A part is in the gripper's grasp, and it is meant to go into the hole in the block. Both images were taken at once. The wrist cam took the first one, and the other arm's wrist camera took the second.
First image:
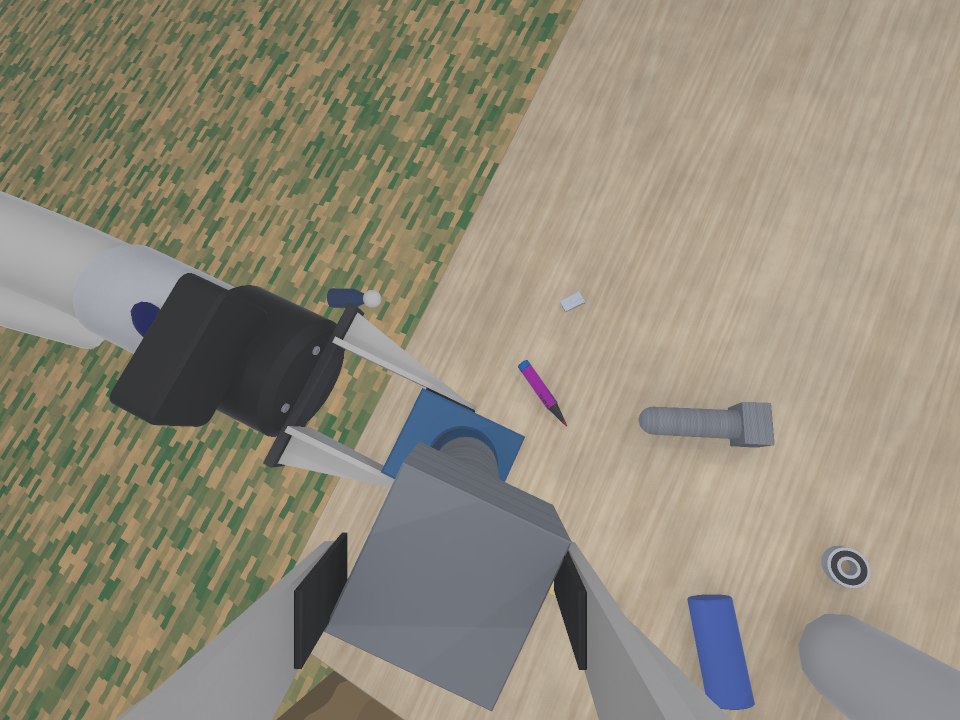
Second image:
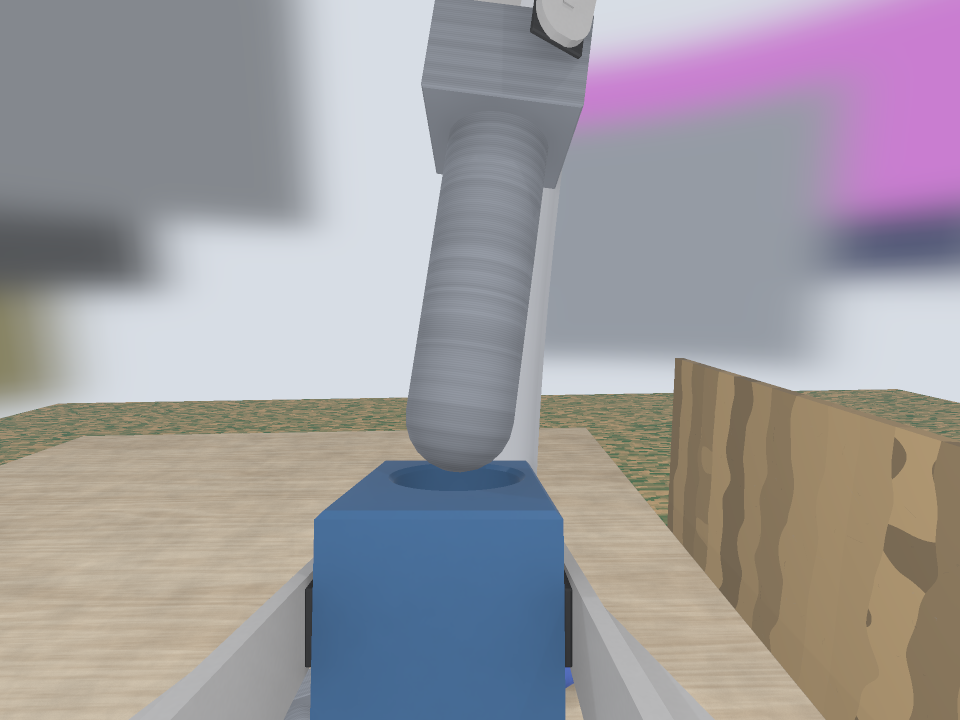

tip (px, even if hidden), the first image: [466, 461]
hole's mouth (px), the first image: [461, 462]
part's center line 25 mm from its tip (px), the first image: [464, 475]
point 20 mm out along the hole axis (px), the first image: [459, 466]
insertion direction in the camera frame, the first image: [0.01, 0.15, 0.99]
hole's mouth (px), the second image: [457, 474]
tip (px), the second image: [452, 470]
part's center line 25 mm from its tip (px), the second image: [465, 378]
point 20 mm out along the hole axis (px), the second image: [457, 398]
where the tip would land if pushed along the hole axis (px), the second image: [452, 473]
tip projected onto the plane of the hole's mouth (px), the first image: [466, 461]
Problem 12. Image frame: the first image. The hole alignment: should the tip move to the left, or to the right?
left
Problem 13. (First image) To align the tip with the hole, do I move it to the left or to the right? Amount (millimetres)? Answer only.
2 mm left
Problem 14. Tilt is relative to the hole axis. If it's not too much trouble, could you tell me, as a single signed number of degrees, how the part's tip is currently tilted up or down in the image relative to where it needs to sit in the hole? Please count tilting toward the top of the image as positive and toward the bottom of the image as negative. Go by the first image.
+9°
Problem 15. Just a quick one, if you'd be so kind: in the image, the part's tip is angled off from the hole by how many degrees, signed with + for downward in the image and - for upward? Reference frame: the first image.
-9°
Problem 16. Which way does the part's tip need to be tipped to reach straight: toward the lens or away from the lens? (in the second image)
Away from the lens, by 3°.
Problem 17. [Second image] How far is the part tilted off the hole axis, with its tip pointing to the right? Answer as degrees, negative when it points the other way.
-8
